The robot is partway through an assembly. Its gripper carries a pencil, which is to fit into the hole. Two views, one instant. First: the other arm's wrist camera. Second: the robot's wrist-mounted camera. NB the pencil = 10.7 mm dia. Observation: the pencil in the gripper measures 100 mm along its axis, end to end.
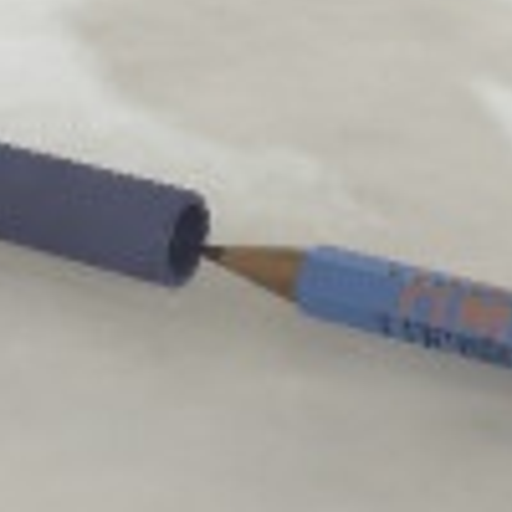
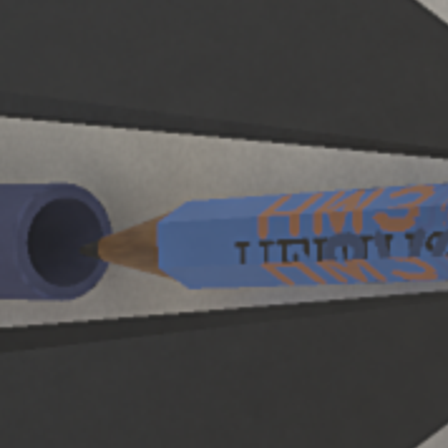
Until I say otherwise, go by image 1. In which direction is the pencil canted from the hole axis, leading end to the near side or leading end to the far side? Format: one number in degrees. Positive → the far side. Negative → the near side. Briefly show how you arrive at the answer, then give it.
Leading end at (197, 249)
30 mm back along its center line: (385, 297)
If it were straight, that would be at (382, 299)
The difference has a component of 3.1 px to the far side
At about 2.35 px/mm, that's 3.1 / 2.35 = 1.3 mm
Its tail end leans asin(1.3 / 30) = 2° that way, so its leading end points to the near side
So: -2
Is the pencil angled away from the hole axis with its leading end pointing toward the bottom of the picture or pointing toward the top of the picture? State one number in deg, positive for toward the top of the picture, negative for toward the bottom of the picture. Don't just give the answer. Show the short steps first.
Leading end at (197, 249)
30 mm back along its center line: (385, 297)
If it were straight, that would be at (382, 299)
The difference has a component of 2.7 px toward the top of the picture
At about 7.03 px/mm, that's 2.7 / 7.03 = 0.4 mm
Its tail end leans asin(0.4 / 30) = 1° that way, so its leading end points toward the bottom of the picture
So: -1
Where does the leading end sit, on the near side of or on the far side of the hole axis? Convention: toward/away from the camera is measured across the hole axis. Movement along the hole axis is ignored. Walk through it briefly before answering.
Image 1: leading end at (197, 249), hole at (187, 240)
Image 2: leading end at (82, 250), hole at (66, 242)
Let g be the gap along the axis, d the offset away from image 1's camera, and s the offset downward in image 1
s ≈ 0.9 mm
In image 1 it looks 1.9 mm out along the axis: 0.9 g + 0.43 d = 1.9
In image 2 it looks 1.0 mm across the axis (down is positive): -0.9 d + 0.43 s = 1.0
Solving: g = 2.4 mm, d = -0.7 mm
So: Near side
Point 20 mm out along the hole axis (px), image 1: (306, 272)
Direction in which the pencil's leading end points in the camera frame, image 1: [-0.88, -0.18, 0.44]
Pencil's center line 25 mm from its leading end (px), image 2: (229, 242)
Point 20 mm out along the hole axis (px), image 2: (179, 243)
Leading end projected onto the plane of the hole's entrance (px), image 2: (69, 250)
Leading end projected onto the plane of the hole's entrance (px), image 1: (183, 246)
